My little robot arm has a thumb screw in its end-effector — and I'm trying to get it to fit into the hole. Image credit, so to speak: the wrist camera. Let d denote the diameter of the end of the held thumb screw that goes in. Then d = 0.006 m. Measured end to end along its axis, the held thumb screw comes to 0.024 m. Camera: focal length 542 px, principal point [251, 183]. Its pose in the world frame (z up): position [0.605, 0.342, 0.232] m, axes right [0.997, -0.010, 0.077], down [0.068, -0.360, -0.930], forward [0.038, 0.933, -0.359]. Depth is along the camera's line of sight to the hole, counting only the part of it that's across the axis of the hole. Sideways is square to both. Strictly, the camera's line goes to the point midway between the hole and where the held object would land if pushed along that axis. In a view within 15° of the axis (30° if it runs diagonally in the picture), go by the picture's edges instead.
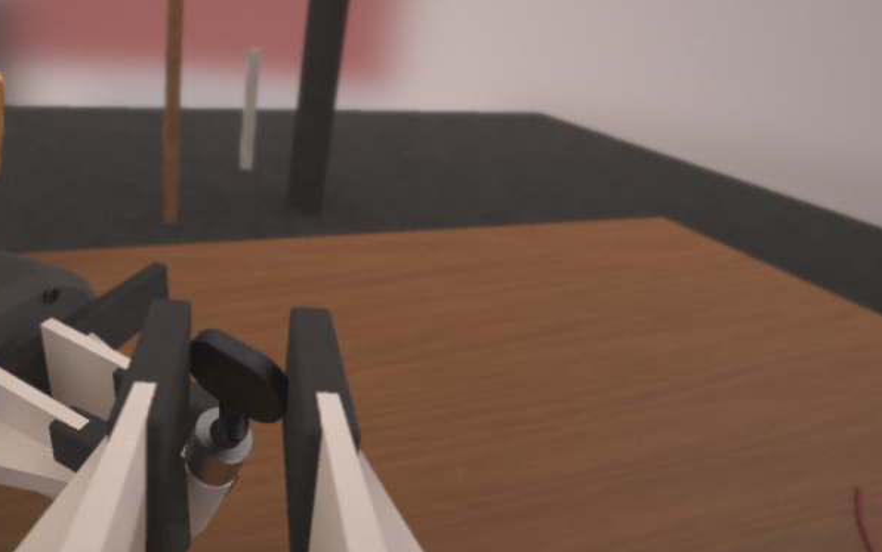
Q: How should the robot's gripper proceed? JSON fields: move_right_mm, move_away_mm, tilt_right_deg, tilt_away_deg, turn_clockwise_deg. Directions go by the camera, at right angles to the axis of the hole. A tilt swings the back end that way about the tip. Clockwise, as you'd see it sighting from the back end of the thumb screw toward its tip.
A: {"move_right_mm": -1.0, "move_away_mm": -0.7, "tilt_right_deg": 14, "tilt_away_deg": 11, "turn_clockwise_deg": 0}
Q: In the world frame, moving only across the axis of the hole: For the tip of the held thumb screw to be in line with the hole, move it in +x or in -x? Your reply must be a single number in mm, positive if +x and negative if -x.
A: -1.2
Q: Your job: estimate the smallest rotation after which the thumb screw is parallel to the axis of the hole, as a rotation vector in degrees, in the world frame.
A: [-4, 17, 4]
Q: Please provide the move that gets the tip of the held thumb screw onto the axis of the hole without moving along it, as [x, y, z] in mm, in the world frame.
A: [-1.2, -0.3, 0.3]
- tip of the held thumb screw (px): [233, 430]
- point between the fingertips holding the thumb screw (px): [238, 359]
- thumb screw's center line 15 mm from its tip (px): [236, 382]
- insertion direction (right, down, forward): [-0.34, 0.81, 0.48]
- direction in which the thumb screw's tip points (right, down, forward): [-0.05, 0.82, 0.57]
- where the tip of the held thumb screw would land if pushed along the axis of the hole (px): [231, 432]
